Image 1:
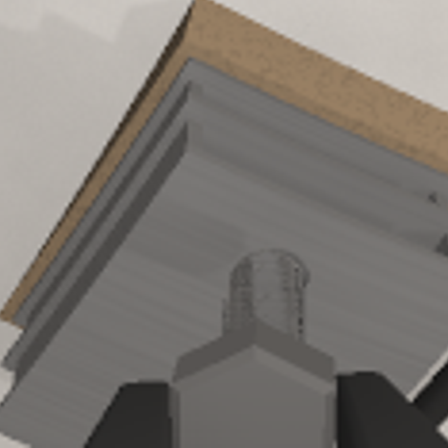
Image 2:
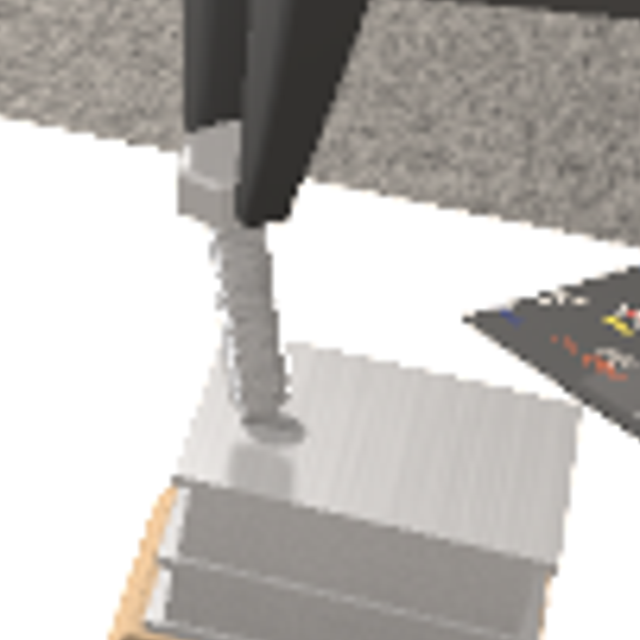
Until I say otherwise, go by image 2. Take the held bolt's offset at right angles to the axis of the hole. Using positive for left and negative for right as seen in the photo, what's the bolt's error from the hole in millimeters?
+4.0 mm
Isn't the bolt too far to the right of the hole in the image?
No
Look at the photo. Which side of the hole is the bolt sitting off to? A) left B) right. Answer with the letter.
A
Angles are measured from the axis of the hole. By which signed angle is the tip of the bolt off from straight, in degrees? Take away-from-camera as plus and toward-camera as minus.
+12°
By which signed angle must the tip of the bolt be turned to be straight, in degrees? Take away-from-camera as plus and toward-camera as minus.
-12°
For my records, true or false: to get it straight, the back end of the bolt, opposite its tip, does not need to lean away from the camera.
False
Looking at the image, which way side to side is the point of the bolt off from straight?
Right
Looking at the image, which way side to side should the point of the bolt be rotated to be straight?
Left
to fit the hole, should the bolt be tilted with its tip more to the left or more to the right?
left
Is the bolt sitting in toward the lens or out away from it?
in
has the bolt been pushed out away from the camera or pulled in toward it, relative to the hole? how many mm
pulled in toward the camera, 3.2 mm
